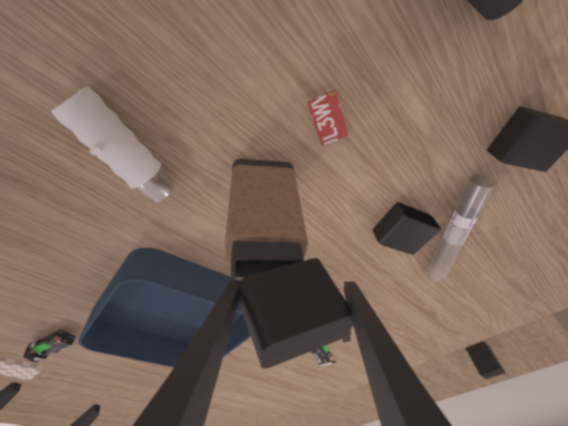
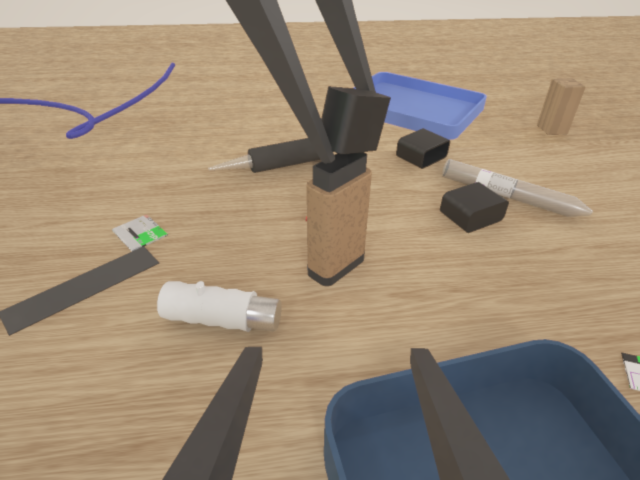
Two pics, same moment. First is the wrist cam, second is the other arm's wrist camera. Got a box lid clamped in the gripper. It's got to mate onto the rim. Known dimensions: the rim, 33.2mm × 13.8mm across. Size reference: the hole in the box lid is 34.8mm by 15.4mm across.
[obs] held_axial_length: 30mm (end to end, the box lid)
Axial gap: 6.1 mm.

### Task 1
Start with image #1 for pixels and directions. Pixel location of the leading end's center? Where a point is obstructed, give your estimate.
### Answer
(280, 279)
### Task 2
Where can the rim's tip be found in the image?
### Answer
(267, 269)
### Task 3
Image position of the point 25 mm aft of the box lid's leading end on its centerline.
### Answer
(304, 330)
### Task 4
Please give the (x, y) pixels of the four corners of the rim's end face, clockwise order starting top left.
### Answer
(230, 258), (305, 259), (300, 278), (230, 277)
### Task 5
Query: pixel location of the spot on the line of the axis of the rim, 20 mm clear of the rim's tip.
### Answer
(269, 308)
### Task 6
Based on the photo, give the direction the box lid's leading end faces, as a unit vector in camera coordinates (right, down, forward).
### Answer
[-0.38, -0.62, 0.68]
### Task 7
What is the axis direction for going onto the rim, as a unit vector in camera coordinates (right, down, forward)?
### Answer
[-0.08, -0.65, 0.75]
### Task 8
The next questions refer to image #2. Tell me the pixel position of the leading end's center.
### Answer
(347, 147)
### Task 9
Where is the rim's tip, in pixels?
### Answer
(340, 160)
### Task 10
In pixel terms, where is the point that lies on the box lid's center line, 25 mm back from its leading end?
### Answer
(358, 101)
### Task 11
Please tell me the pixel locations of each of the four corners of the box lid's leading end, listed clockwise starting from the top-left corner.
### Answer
(312, 143), (353, 140), (379, 150), (340, 154)
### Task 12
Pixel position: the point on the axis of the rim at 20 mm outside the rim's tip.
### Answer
(342, 126)
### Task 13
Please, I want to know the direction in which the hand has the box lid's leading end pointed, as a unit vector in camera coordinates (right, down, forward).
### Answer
[-0.21, 0.88, 0.42]
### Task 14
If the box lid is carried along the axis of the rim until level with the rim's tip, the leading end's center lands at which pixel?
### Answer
(346, 156)
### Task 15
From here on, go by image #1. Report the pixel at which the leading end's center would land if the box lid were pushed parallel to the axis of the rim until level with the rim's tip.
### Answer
(279, 269)
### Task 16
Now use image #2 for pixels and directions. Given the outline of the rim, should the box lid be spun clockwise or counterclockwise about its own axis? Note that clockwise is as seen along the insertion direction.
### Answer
Clockwise
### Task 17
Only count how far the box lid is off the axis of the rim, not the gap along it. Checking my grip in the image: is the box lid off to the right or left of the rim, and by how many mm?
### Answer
Right, 3.4 mm
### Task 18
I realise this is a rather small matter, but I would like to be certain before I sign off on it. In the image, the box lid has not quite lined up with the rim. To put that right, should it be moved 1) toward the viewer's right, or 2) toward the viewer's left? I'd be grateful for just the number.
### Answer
2
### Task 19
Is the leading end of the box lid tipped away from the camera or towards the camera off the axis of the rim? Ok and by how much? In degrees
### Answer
Towards, 14.5 deg
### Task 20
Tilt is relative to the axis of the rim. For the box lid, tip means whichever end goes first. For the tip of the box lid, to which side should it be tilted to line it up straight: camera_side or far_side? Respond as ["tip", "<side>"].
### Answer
["tip", "far_side"]
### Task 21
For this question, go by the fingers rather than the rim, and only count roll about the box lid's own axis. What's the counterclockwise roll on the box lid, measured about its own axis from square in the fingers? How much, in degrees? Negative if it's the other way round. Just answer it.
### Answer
-6.8
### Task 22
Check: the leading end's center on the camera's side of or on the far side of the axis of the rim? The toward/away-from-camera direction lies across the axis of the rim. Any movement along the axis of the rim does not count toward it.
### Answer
Far side
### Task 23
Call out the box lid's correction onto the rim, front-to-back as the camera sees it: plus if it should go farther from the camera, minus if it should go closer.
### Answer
-4.3 mm
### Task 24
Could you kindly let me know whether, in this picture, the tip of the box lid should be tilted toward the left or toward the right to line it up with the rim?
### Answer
The tip should be tilted toward the right.
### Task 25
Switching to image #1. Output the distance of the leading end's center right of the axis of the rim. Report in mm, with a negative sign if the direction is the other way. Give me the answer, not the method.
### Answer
+5.5
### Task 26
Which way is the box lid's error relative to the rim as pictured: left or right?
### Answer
Right
